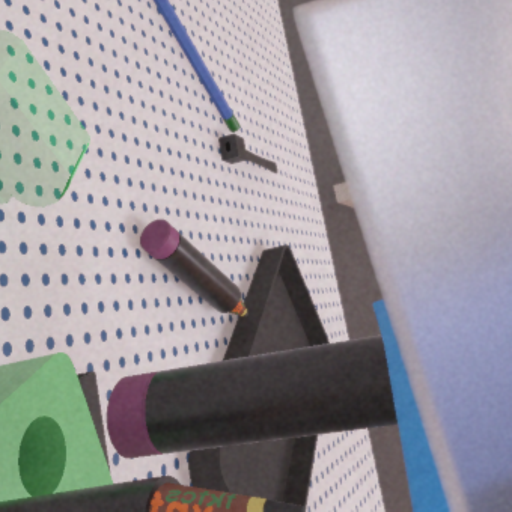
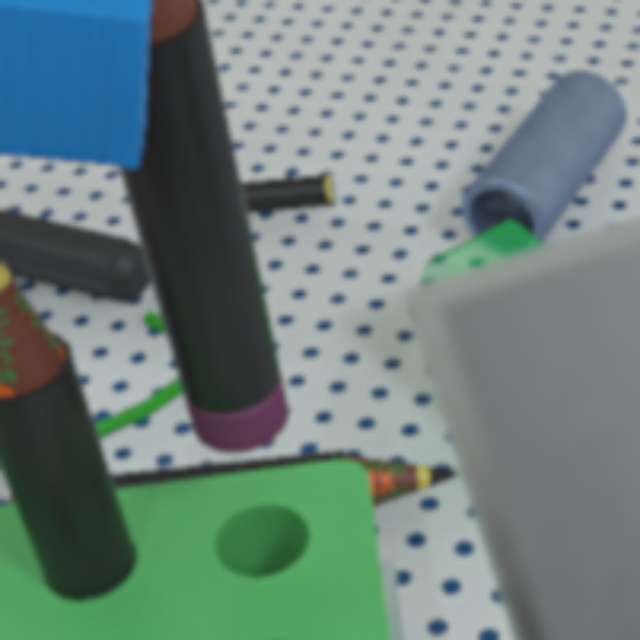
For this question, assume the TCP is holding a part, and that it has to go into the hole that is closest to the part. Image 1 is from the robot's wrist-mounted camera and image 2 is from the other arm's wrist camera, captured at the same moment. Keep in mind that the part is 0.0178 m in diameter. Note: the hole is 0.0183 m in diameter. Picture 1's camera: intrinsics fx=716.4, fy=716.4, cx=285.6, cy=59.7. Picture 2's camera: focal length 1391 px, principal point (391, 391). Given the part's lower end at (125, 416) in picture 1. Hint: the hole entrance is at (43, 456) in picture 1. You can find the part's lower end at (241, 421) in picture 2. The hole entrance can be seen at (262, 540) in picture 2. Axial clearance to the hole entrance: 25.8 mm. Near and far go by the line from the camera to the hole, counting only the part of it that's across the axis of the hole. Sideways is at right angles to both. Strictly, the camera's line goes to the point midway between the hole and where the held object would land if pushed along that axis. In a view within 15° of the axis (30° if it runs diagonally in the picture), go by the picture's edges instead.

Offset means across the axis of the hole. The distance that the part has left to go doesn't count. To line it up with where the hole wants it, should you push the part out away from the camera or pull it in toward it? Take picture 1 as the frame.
Push out
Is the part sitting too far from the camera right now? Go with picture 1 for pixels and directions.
No
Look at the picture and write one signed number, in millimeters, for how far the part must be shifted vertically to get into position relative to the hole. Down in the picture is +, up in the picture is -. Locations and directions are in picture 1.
+5.4 mm
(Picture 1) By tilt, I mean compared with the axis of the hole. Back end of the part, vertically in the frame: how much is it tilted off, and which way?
2°, down
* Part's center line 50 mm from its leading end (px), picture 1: (320, 388)
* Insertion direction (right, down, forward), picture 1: [-0.92, 0.29, 0.27]
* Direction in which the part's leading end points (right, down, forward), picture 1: [-0.92, 0.26, 0.28]
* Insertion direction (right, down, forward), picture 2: [0.08, 0.73, 0.68]
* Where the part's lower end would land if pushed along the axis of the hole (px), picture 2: (262, 516)
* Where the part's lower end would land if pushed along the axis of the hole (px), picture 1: (36, 433)
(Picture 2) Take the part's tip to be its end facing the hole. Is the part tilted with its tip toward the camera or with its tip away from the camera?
It's tilted 2° with its tip away from the camera.
